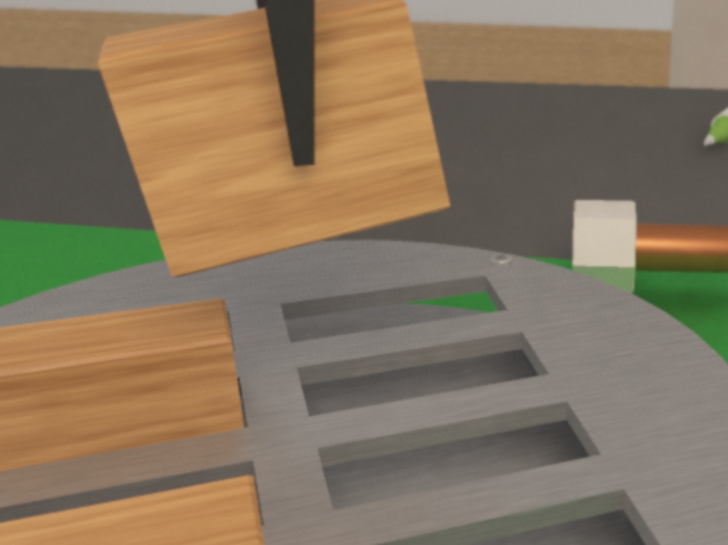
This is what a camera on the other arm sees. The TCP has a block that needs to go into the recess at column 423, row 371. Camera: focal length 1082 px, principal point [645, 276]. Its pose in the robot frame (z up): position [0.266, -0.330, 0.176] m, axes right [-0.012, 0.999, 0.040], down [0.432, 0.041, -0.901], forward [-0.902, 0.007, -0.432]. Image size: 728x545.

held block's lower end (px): [311, 226]
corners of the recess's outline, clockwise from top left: [296, 367], [521, 331], [549, 374], [309, 416]
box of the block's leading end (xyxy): [176, 182, 446, 277]
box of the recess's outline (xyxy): [296, 331, 549, 416]
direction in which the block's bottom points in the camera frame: [0.12, 0.89, 0.43]
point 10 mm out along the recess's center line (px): [421, 337]
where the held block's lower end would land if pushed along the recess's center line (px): [329, 411]
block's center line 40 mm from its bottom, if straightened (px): [293, 50]

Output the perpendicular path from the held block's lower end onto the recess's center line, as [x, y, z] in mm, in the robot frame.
[-20.7, 18.8, 0.0]

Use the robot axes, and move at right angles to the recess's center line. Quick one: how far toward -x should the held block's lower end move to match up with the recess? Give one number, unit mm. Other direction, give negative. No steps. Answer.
+20.7

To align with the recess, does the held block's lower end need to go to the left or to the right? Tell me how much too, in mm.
right, 23.6 mm

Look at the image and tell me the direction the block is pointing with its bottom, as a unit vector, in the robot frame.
[0.00, 0.16, -0.99]

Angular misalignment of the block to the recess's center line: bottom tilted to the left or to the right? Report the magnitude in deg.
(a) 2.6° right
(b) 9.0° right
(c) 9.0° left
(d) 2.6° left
b

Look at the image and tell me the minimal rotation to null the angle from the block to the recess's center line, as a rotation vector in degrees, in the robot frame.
[-9, 0, 0]

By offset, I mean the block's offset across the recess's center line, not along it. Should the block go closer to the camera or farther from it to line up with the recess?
Farther

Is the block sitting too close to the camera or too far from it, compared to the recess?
Too close

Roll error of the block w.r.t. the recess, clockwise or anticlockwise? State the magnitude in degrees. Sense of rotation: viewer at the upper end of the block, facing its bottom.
clockwise, 0.6°
